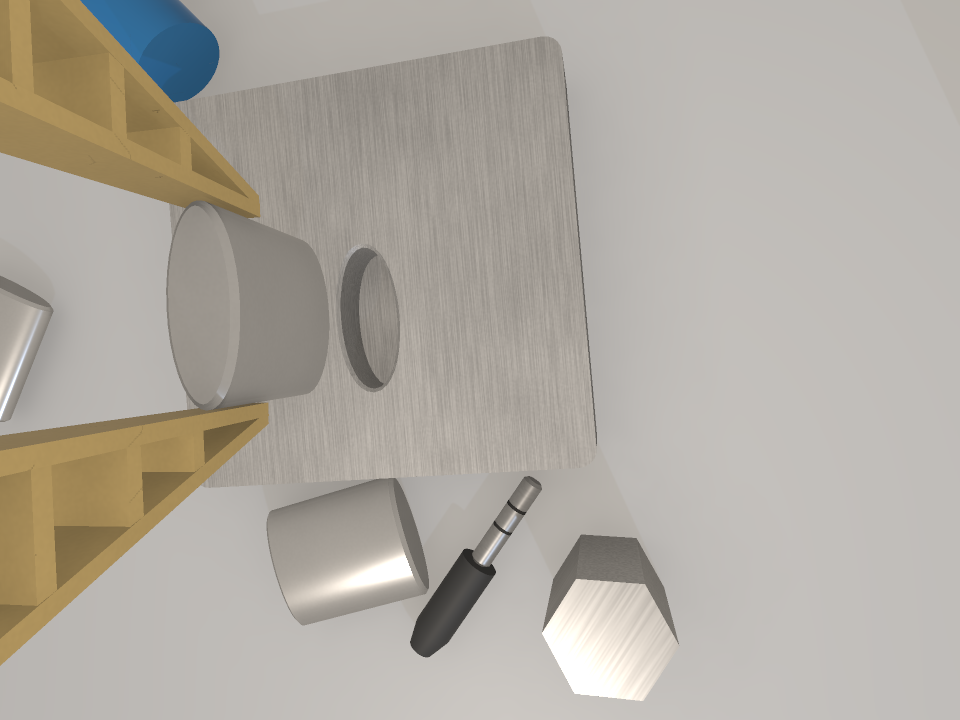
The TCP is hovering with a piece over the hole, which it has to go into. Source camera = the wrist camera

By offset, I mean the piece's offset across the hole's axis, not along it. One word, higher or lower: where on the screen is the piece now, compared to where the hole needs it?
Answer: lower
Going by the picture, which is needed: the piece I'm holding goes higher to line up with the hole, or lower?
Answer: higher
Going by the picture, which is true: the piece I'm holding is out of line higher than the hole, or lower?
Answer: lower
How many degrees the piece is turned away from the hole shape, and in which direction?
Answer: 3° clockwise
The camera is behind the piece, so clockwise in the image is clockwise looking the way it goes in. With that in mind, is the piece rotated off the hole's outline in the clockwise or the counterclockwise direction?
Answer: It's rotated off in the clockwise direction.
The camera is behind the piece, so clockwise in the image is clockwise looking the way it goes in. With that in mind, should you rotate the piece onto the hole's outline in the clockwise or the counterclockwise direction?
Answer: Rotate it in the counterclockwise direction.
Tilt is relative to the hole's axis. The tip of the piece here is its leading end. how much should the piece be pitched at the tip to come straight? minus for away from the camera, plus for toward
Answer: +2°
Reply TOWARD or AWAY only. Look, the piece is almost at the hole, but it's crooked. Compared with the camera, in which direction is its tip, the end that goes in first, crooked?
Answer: AWAY
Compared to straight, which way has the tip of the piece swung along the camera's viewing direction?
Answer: Away from the camera
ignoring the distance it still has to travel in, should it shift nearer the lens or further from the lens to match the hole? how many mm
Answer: nearer the lens, 6.4 mm
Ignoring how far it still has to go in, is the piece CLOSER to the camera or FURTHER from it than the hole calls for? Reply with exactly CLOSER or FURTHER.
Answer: FURTHER
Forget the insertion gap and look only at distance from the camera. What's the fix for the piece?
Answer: Move it toward the camera.
